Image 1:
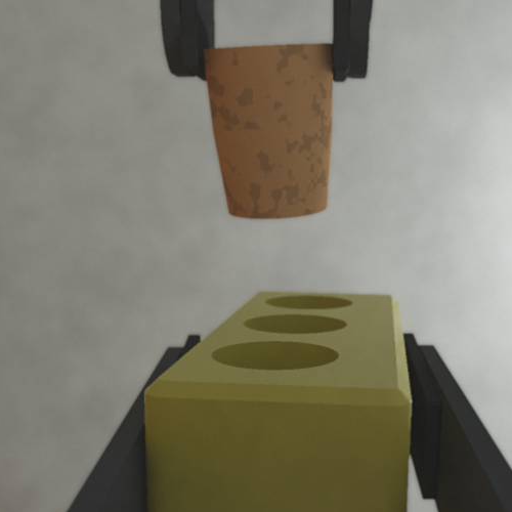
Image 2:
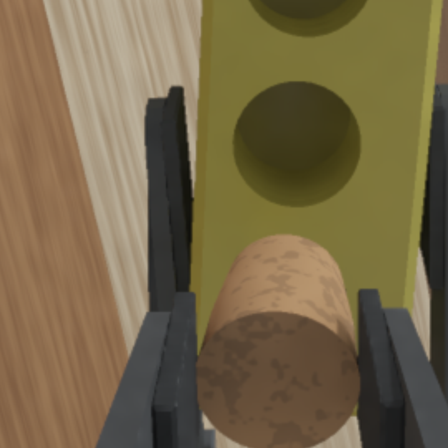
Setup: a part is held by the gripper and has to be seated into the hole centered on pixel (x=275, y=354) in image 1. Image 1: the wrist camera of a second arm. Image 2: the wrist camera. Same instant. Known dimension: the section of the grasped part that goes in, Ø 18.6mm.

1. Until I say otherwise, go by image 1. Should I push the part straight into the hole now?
Not yet. Tilt the part's tail end 3.8 degrees to the right and 8.7 degrees away from the viewer, pivoting on its leading end. Shift the part 10.5 mm toward the viewer. Then slide it straight in.
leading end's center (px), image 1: (277, 209)
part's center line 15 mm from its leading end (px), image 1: (271, 113)
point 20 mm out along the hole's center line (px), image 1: (276, 222)
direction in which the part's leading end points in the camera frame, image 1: [0.04, 0.95, 0.31]
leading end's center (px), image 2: (284, 287)
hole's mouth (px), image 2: (286, 306)
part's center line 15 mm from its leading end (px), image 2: (280, 342)
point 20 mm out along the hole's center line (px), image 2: (289, 354)
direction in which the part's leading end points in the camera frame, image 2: [0.03, -0.43, 0.90]
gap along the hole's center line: 21.5 mm
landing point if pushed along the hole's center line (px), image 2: (282, 242)
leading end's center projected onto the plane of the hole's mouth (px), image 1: (277, 340)

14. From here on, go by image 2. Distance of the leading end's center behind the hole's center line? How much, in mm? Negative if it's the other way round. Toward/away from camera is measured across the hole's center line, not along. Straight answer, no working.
-10.5

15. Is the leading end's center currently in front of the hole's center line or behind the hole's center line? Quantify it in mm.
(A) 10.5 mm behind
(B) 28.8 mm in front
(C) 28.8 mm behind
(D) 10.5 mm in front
D

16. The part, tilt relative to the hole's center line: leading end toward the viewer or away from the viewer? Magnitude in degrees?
8.8 degrees toward

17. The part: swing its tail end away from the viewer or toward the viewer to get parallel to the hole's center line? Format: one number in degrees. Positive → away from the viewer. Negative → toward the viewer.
-8.8

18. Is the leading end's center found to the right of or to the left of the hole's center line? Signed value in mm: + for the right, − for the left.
-0.1
